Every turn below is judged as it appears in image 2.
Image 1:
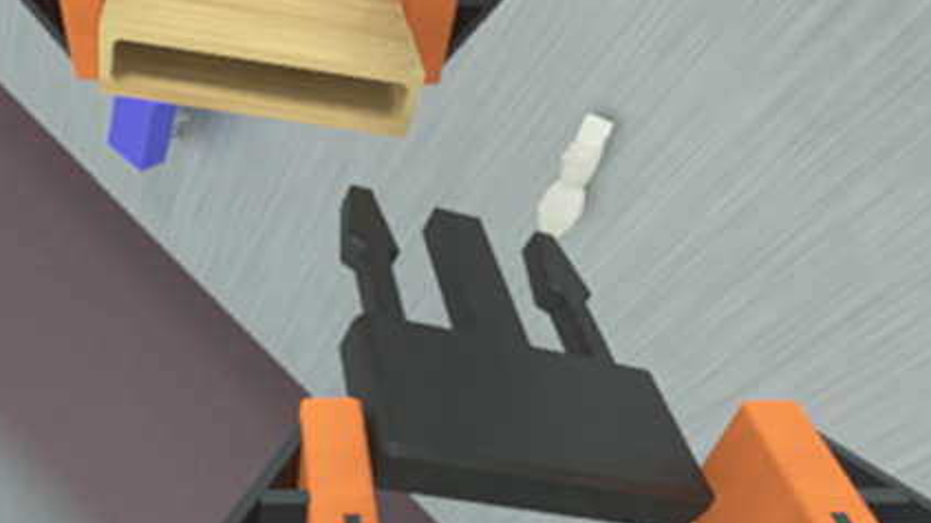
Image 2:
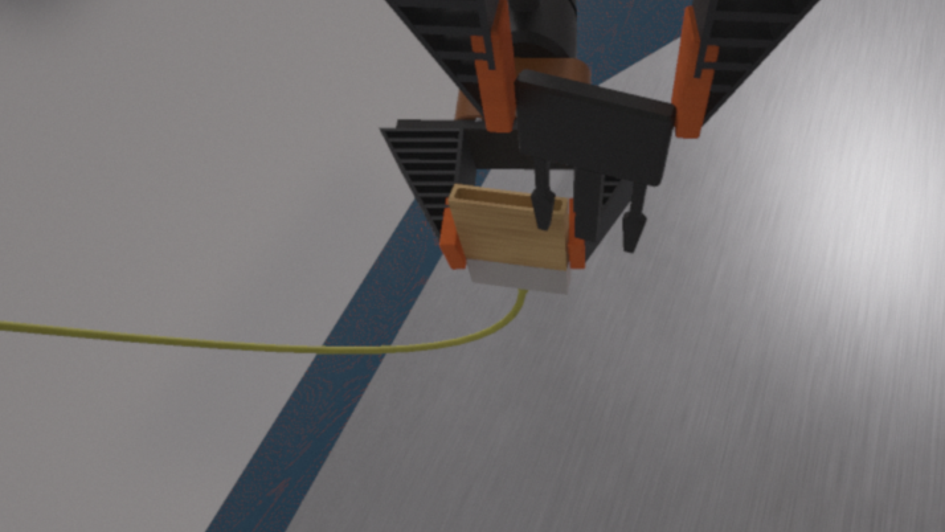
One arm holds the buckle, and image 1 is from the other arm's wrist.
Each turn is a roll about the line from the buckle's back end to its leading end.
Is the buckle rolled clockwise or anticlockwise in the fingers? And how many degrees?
Clockwise, 16°
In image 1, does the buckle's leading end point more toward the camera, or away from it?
Away
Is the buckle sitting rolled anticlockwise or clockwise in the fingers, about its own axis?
Clockwise
